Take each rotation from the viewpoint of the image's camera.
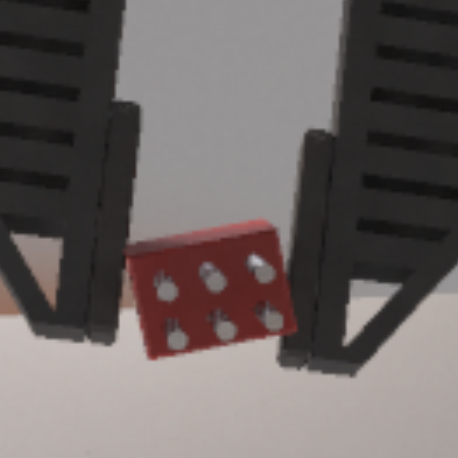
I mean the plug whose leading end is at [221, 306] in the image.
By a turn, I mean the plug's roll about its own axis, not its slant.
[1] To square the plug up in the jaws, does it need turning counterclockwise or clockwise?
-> clockwise
